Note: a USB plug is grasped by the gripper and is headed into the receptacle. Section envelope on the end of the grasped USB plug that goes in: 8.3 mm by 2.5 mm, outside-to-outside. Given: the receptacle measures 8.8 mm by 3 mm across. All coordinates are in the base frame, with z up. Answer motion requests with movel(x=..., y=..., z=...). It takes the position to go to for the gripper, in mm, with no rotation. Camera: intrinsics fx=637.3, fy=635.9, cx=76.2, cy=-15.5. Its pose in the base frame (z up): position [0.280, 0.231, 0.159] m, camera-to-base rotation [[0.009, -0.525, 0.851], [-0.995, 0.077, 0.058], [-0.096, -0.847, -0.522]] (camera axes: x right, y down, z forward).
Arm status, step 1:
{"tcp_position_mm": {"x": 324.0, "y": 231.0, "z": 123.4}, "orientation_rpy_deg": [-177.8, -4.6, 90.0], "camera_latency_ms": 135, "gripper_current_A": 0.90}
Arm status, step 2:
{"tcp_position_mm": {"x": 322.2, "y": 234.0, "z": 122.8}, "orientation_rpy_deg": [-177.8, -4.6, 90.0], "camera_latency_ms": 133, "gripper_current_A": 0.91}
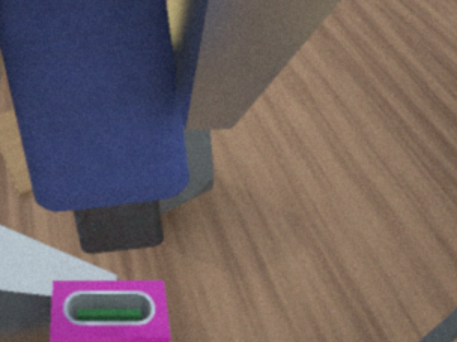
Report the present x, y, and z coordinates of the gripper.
{"x": 322.2, "y": 234.0, "z": 122.8}

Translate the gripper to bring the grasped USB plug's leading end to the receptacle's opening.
movel(x=321.0, y=236.0, z=114.0)

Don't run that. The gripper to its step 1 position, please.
movel(x=324.0, y=231.0, z=123.4)
